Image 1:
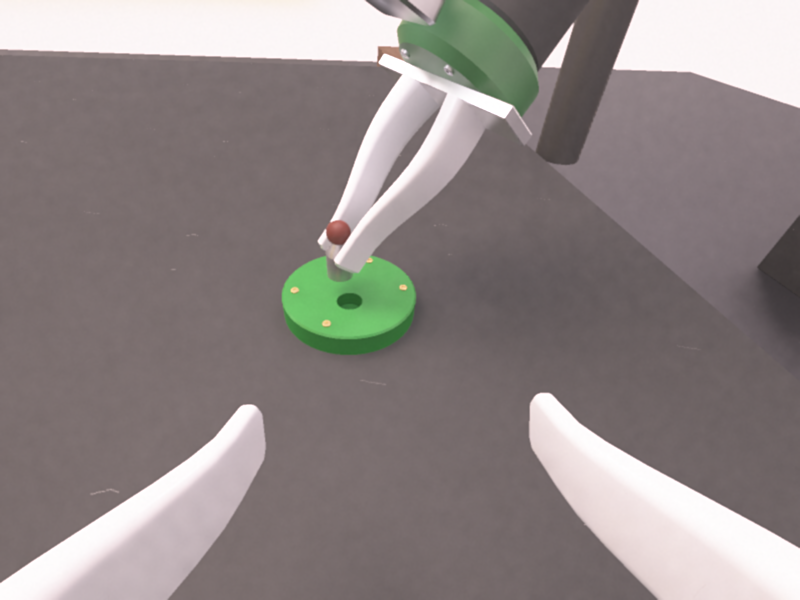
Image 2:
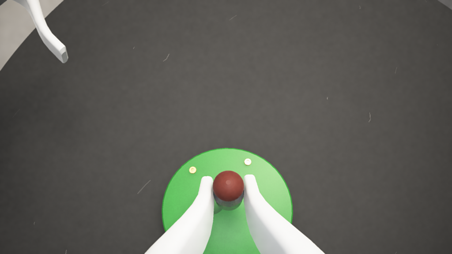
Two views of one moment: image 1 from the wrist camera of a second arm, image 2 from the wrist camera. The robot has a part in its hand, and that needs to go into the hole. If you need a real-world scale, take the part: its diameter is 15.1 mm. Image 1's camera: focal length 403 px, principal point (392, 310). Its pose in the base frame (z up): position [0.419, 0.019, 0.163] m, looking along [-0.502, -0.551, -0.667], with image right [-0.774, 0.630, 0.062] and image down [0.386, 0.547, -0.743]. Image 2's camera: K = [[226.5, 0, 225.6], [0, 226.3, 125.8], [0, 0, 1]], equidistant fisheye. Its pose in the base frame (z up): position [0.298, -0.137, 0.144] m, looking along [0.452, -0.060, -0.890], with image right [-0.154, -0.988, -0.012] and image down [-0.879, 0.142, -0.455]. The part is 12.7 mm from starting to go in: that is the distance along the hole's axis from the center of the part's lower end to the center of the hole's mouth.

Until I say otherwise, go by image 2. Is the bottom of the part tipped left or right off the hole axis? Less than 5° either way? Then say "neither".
neither
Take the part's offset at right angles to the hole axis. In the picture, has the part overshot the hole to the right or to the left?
It has overshot to the right.
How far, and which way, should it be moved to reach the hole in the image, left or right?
10.2 mm left
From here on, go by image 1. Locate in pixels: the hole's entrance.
(349, 301)
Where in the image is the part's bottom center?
(340, 274)
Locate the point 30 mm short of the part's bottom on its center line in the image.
(338, 229)
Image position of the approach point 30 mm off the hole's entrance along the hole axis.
(349, 258)
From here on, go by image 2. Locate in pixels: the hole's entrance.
(211, 202)
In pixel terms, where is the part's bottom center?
(228, 197)
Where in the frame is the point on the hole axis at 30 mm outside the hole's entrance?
(207, 193)
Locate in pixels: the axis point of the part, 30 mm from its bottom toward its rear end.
(228, 185)
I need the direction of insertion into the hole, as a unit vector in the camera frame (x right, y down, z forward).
[0.01, 0.46, 0.89]
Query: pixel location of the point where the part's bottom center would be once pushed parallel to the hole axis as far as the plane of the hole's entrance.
(228, 200)
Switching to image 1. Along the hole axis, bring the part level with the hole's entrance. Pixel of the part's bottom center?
(340, 291)
